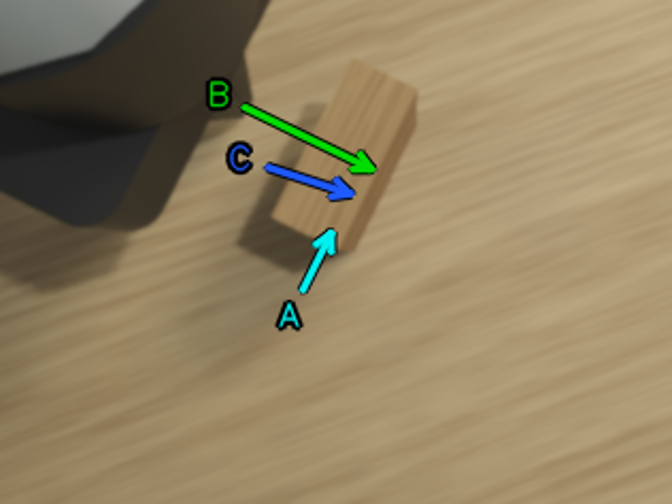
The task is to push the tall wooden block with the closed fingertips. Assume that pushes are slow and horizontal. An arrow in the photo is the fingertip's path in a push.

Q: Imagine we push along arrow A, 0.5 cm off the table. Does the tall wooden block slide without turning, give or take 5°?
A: Yes.

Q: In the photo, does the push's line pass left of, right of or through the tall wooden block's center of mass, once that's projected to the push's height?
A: Through it

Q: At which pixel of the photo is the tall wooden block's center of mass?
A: [353, 166]

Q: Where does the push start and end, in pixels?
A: From [302, 289] to [331, 233]
